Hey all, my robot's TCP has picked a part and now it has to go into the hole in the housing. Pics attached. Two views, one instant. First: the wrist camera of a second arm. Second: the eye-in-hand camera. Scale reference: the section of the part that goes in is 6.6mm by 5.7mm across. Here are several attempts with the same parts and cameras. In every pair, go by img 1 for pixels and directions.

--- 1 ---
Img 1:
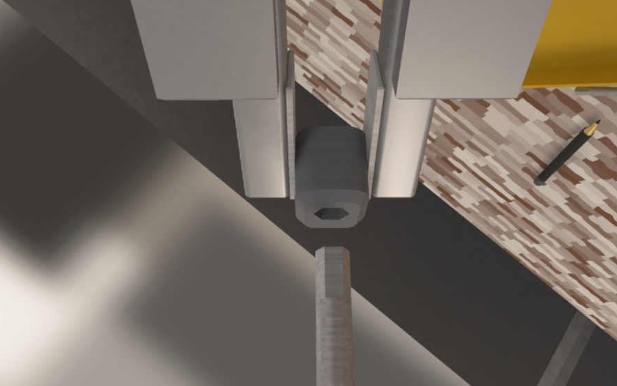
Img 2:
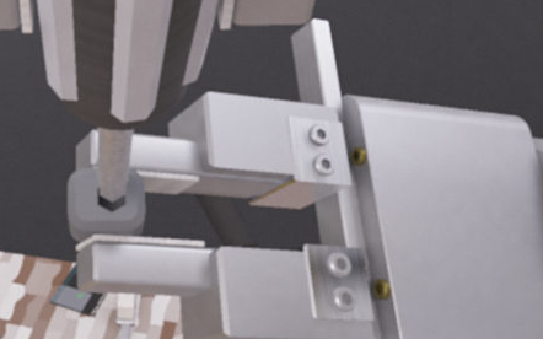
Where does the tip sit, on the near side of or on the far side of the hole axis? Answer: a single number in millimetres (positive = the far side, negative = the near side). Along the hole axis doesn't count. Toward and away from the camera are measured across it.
0.0

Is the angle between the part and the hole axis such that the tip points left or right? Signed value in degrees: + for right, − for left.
0
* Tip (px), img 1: (332, 249)
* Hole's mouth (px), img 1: (331, 213)

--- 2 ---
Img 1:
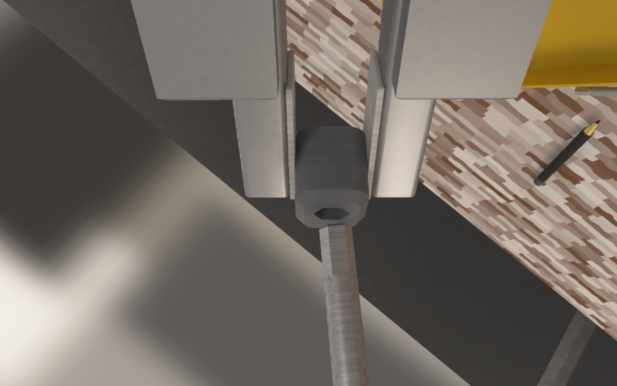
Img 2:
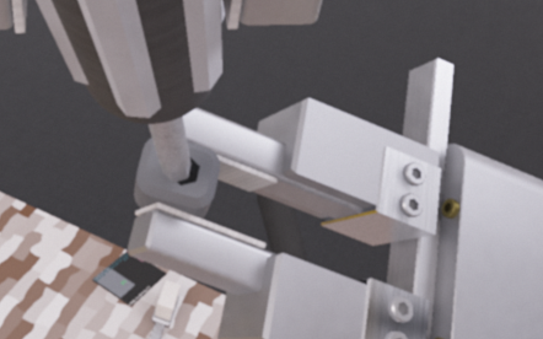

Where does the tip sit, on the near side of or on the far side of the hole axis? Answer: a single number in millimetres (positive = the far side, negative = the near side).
+1.8

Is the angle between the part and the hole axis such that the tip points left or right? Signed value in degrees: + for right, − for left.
-4
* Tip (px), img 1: (335, 226)
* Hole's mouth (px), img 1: (331, 213)

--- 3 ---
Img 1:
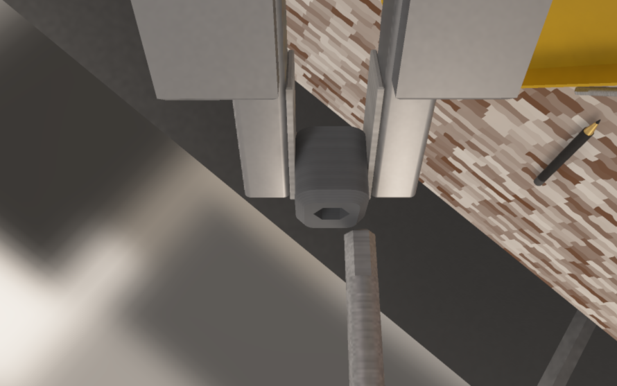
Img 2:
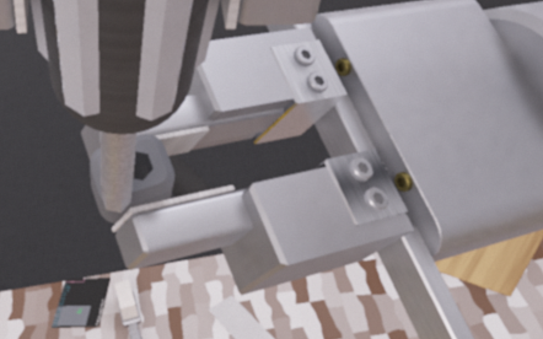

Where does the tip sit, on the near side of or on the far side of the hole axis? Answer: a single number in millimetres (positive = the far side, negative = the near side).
+7.8

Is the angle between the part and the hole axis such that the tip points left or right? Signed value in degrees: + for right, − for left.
0
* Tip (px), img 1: (359, 233)
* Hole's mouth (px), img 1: (331, 213)

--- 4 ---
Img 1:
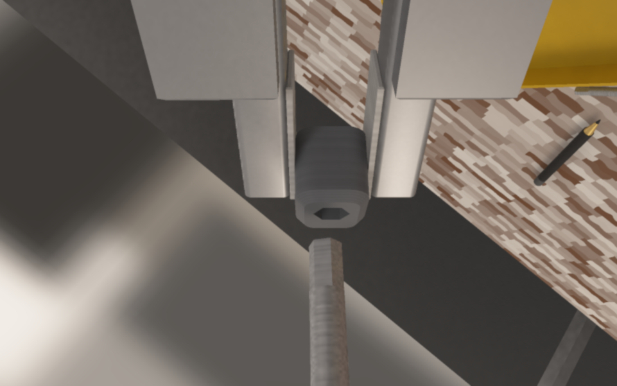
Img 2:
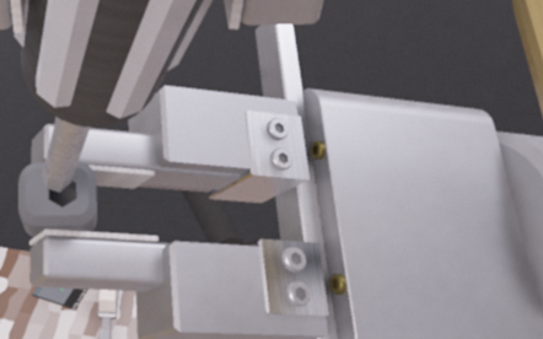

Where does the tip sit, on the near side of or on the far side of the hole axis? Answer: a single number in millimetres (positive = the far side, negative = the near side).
+1.1

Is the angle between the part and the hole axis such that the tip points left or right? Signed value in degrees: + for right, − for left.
-1
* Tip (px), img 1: (325, 242)
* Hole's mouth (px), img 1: (331, 213)

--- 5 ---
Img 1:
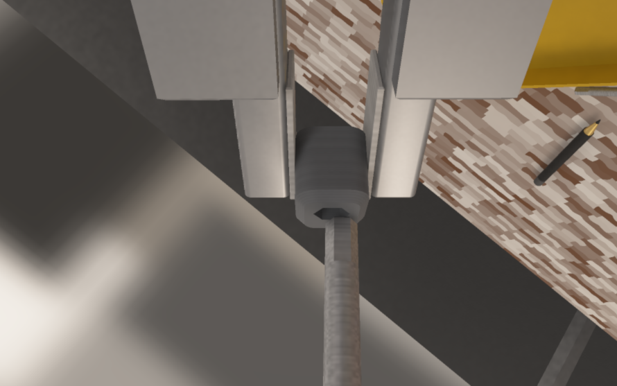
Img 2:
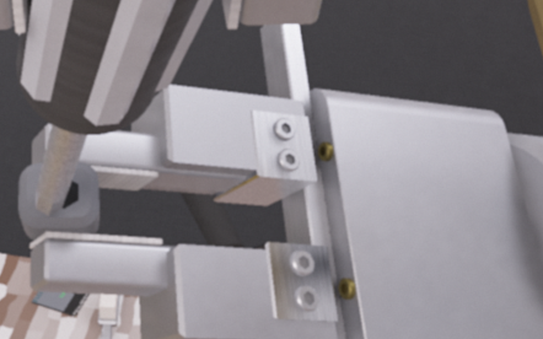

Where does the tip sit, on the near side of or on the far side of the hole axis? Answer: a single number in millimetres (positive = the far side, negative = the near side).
+3.6

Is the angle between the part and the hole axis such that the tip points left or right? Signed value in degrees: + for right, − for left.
+1
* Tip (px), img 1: (341, 222)
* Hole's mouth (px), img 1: (331, 213)

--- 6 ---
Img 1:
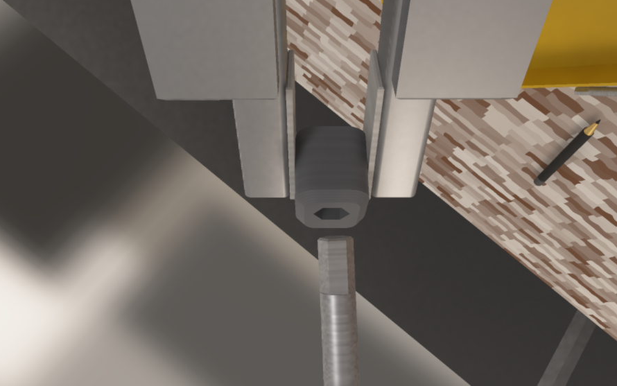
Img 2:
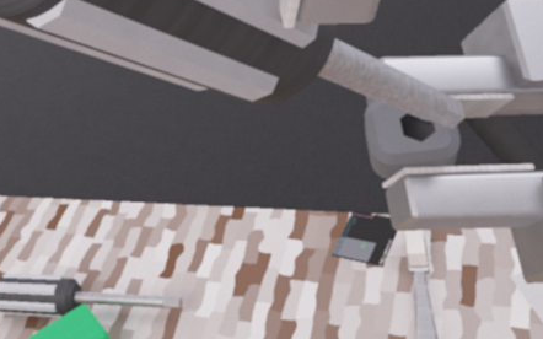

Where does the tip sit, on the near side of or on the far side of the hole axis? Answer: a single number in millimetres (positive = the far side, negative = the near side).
-5.8

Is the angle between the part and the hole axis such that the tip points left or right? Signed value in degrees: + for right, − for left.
-1
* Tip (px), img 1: (335, 237)
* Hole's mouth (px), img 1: (331, 213)
